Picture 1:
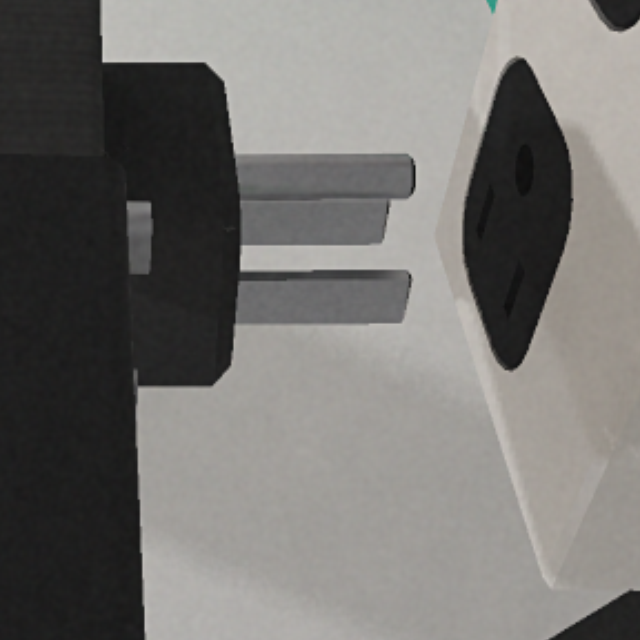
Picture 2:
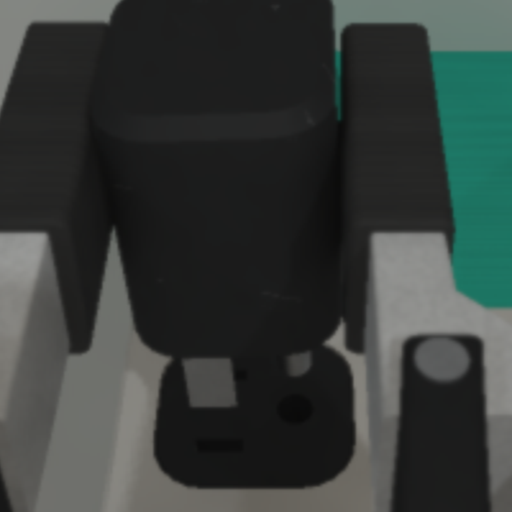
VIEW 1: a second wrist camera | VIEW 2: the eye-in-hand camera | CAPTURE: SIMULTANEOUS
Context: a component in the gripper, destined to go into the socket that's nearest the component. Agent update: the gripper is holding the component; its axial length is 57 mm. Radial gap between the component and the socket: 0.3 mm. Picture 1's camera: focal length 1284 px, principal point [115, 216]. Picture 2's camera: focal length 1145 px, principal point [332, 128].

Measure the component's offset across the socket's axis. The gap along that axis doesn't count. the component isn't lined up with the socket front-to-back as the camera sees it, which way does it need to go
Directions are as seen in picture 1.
back, away from the camera
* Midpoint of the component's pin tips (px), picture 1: [403, 220]
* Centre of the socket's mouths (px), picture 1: [510, 213]
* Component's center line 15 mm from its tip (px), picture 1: [261, 221]
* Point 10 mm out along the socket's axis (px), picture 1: [418, 211]
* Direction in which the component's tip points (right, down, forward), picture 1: [1.00, -0.01, 0.01]
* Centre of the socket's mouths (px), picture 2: [255, 409]
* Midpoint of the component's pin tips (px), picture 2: [253, 366]
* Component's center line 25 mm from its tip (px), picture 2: [239, 241]
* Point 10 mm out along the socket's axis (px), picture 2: [254, 366]
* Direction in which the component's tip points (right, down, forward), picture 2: [0.03, 0.77, 0.63]
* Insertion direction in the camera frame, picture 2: [-0.02, 0.77, 0.64]
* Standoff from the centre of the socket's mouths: 11.9 mm
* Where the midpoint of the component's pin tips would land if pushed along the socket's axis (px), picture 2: [255, 417]
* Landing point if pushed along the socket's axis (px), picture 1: [513, 223]

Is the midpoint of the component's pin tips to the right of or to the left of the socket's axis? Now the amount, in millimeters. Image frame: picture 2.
0.2 mm left

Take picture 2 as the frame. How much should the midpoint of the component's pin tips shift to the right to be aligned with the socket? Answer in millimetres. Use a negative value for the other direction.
0.2
